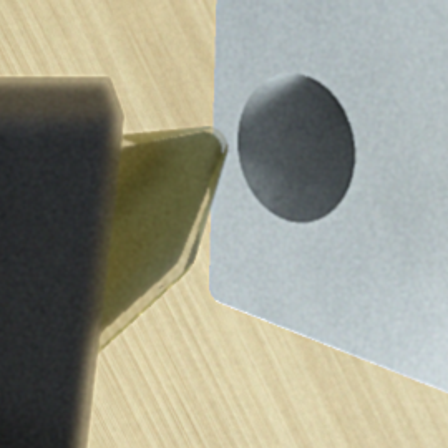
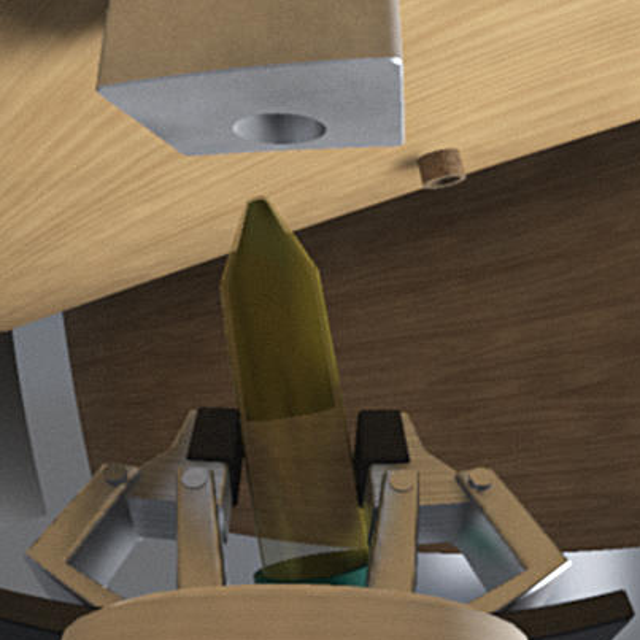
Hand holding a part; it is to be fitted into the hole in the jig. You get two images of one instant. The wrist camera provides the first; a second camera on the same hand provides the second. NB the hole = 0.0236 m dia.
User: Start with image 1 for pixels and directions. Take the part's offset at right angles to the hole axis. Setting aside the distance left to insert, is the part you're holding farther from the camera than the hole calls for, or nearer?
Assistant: Nearer
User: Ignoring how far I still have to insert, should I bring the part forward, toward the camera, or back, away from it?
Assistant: I should bring it back.
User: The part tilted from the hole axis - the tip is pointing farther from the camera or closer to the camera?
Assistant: farther
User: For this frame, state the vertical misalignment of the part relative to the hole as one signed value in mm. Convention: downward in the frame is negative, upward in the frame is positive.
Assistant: +4 mm
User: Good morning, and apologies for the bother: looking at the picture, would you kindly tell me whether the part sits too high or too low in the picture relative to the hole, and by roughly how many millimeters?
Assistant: Too high, by 4 mm
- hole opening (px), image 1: [292, 149]
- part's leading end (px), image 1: [211, 144]
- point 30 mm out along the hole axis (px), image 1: [147, 195]
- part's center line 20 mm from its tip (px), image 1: [129, 211]
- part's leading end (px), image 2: [257, 201]
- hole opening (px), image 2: [279, 129]
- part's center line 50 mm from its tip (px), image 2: [289, 406]
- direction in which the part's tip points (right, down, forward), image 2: [-0.16, -0.93, 0.34]
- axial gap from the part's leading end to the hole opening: 19 mm
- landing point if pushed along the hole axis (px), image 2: [259, 130]
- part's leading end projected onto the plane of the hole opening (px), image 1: [299, 118]
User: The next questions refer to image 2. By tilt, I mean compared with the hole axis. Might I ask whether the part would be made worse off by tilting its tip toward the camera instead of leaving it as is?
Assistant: No
